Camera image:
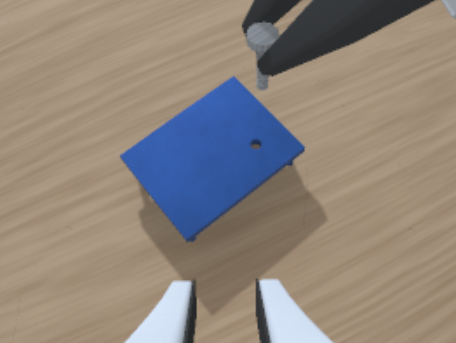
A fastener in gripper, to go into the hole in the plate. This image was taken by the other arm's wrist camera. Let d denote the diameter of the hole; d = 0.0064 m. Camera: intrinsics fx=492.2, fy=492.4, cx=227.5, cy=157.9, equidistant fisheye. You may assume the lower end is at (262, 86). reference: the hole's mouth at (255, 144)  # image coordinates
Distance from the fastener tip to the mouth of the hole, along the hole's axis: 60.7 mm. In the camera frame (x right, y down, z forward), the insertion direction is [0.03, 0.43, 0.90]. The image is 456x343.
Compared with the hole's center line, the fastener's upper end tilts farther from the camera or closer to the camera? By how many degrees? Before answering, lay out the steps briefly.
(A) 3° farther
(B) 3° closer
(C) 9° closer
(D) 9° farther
Lower end at (262, 86)
30 mm back along its center line: (262, 45)
If it were straight, that would be at (264, 48)
The difference has a component of 2.8 px farther from the camera
At about 1.76 px/mm, that's 2.8 / 1.76 = 1.6 mm
Its upper end leans asin(1.6 / 30) = 3° that way, so its lower end points closer to the camera
Answer: A
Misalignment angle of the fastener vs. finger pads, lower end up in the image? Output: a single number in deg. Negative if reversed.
-8
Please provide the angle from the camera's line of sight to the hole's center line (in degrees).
27
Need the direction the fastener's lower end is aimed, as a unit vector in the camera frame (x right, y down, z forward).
[0.05, 0.48, 0.88]
